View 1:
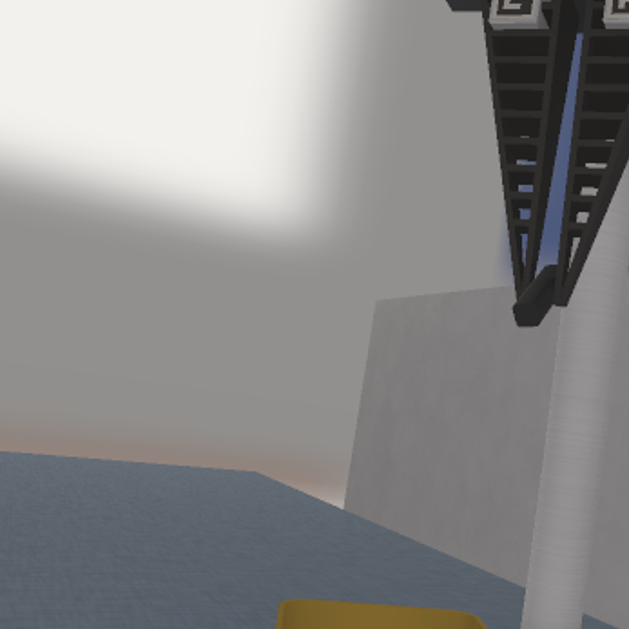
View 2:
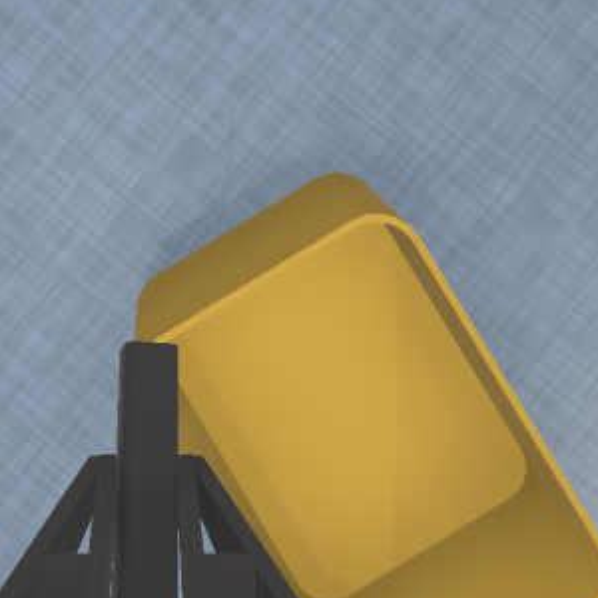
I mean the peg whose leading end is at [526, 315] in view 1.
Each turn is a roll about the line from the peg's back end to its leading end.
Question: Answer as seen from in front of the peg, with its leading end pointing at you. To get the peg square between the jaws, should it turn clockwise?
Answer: yes
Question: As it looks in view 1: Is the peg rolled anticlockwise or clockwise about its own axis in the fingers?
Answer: anticlockwise
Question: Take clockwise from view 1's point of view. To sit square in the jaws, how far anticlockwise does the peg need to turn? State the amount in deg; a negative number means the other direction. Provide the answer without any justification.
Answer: -11
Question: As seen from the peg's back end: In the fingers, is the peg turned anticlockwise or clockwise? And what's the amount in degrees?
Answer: 11° clockwise
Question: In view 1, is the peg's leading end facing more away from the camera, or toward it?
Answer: toward
